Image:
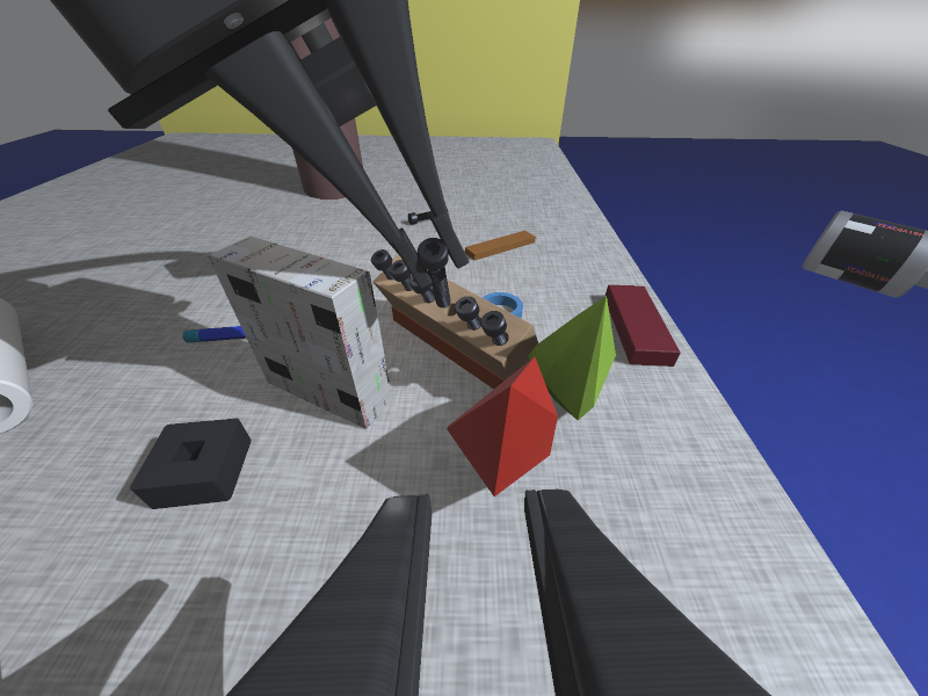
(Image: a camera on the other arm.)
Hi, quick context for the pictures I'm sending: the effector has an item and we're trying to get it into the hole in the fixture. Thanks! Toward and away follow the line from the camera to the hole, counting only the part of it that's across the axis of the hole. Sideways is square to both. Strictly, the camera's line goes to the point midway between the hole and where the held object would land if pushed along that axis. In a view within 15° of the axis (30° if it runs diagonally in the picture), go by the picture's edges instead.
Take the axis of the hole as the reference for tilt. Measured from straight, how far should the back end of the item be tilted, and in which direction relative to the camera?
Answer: 15°, away from the camera
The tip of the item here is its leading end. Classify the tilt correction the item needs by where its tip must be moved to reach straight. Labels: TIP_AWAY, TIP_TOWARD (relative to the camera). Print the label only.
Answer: TIP_TOWARD
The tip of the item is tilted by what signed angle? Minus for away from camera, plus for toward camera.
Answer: -15°
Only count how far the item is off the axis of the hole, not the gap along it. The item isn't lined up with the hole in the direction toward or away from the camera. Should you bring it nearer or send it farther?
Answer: Farther
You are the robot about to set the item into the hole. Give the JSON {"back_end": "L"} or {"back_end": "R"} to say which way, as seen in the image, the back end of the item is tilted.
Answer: {"back_end": "R"}
